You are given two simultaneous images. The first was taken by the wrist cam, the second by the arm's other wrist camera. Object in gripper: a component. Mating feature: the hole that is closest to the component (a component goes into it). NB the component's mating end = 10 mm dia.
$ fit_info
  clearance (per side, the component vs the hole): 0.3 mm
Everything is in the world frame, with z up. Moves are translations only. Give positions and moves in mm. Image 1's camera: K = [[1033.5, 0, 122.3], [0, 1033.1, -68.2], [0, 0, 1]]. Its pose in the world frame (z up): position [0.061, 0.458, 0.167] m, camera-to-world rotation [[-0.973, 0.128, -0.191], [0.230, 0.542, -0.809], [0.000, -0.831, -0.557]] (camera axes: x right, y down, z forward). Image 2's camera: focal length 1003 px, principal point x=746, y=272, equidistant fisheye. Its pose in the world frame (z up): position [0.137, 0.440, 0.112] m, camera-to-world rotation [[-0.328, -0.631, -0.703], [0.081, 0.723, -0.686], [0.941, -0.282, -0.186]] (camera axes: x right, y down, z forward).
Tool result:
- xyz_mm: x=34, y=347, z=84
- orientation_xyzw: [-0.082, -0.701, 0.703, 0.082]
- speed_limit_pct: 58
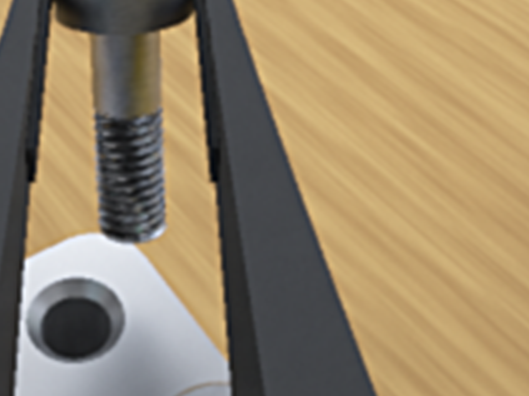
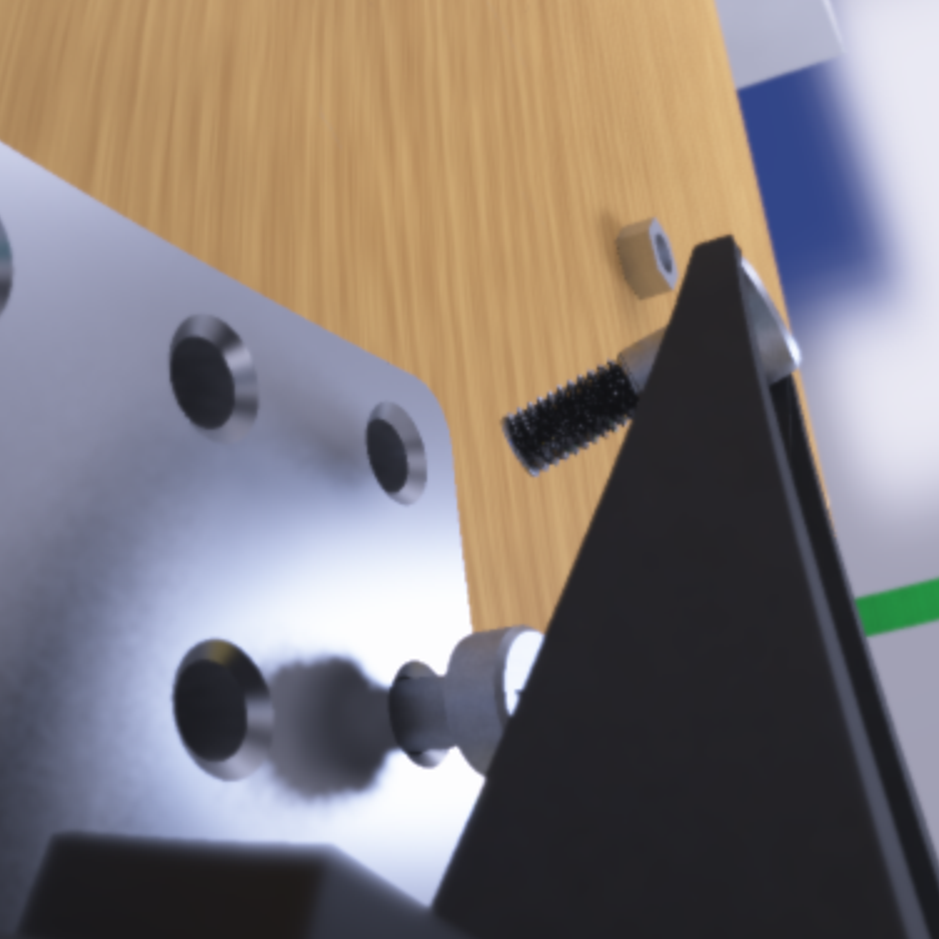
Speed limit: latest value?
58%
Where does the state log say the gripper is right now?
x=34, y=347, z=84
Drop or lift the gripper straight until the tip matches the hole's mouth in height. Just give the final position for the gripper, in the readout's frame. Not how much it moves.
x=34, y=347, z=70
